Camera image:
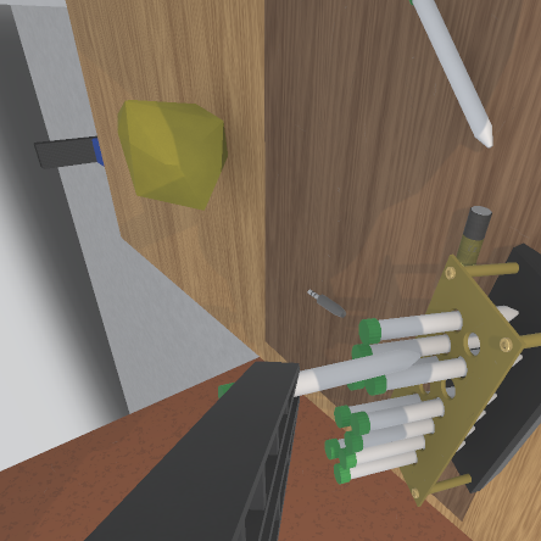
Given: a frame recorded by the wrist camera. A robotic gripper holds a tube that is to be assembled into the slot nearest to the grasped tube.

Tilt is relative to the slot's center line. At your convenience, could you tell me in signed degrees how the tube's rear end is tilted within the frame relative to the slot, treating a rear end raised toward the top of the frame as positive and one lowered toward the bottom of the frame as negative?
-3°
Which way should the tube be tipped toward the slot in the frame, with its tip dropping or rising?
dropping
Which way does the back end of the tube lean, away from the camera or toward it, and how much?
Toward the camera, 5 degrees.
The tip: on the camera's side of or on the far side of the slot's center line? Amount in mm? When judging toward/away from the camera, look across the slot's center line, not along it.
1 mm to the far side
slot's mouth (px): (471, 344)
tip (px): (419, 355)
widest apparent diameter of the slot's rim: 23 px
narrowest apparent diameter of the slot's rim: 14 px
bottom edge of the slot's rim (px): (473, 355)
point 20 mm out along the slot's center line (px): (430, 350)
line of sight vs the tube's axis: 55°
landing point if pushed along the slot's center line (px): (471, 347)
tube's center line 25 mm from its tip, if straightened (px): (361, 364)
